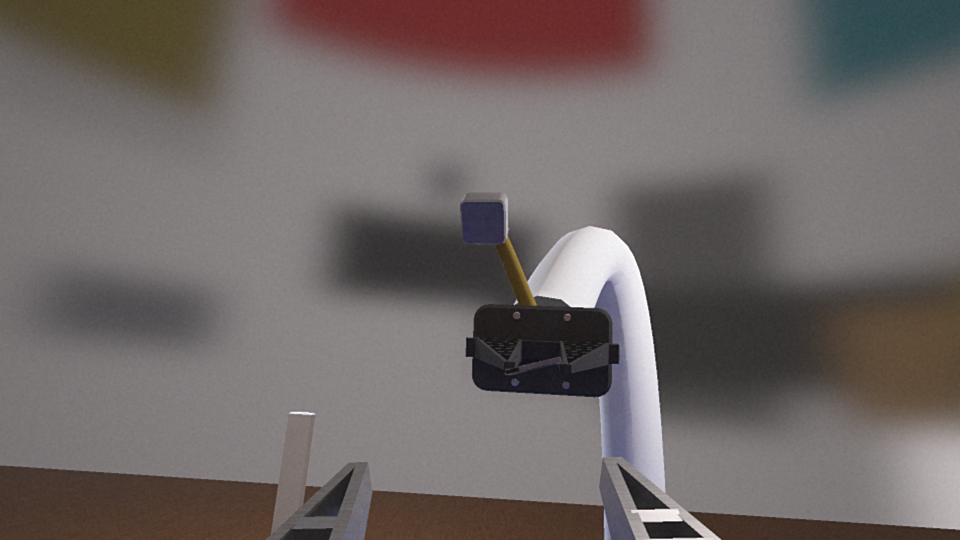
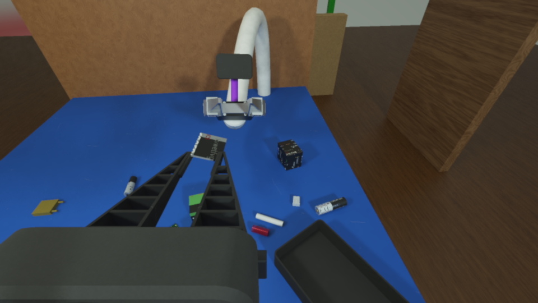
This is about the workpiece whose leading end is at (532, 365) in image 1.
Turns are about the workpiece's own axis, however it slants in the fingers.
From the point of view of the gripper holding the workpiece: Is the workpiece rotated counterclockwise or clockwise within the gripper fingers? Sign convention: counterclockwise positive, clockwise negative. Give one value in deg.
-16
